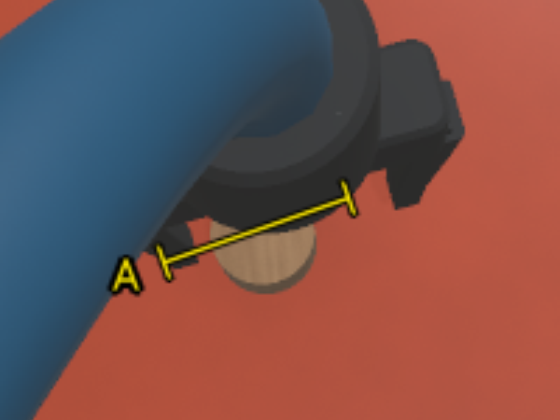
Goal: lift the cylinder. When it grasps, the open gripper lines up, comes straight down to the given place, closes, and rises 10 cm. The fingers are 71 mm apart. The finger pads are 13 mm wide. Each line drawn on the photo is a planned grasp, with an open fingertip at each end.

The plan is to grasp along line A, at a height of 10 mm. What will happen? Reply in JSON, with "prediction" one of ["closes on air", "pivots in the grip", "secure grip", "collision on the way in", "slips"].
{"prediction": "secure grip"}
